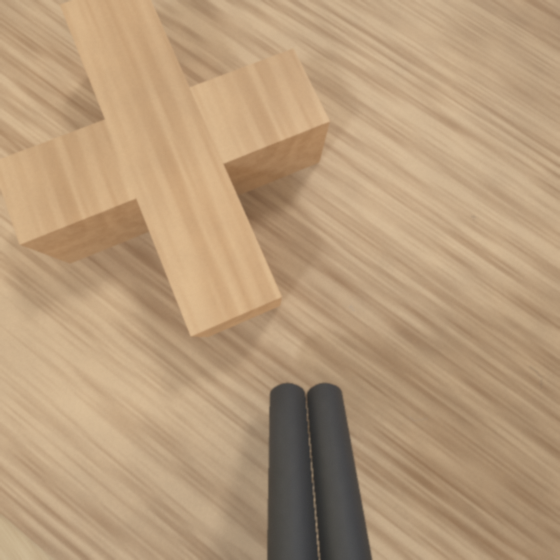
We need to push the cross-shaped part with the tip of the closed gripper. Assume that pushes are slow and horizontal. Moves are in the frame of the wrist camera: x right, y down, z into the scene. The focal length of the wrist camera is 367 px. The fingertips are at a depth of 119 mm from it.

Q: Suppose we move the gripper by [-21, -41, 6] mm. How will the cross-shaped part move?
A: It slides along with almost no turn.
